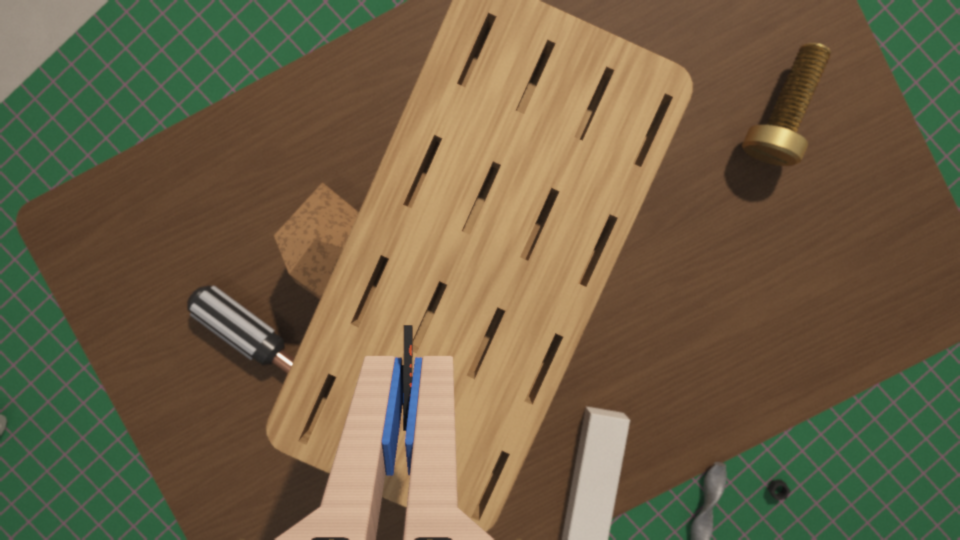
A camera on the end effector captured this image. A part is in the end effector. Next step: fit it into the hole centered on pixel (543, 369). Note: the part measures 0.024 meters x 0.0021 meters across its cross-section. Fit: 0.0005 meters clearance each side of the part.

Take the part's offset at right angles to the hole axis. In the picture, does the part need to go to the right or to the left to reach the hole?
It needs to go to the right.

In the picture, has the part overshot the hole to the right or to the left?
It has overshot to the left.

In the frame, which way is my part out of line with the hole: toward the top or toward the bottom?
top

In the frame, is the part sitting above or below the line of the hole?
Above

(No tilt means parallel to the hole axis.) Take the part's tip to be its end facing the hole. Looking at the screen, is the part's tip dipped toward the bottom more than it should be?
Yes

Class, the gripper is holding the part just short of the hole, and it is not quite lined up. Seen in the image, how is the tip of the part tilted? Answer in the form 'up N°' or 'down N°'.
down 8.7°

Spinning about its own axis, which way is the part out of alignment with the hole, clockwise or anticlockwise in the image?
It's out anticlockwise.

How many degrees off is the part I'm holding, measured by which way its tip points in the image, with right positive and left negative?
-5.7°
